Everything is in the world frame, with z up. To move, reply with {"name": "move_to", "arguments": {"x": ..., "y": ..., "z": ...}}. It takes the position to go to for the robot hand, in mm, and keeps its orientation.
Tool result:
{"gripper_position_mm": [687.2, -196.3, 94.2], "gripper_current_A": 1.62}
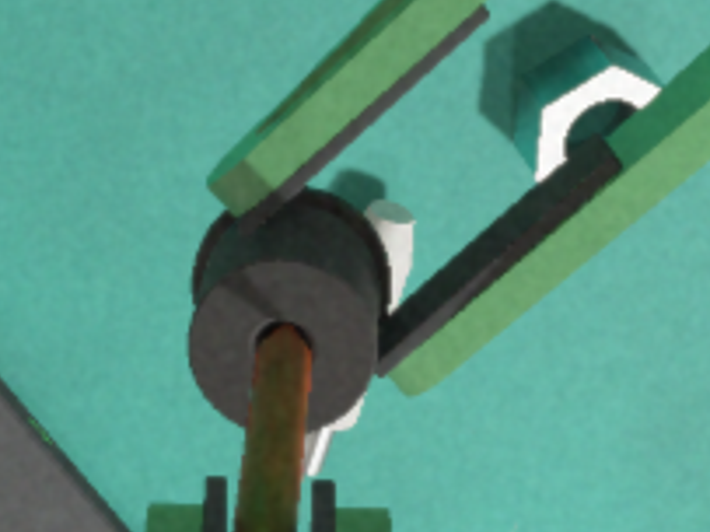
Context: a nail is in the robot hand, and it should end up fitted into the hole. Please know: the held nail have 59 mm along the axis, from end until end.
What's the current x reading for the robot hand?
687.2 mm
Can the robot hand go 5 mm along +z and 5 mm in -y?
{"name": "move_to", "arguments": {"x": 687.2, "y": -201.3, "z": 99.2}}
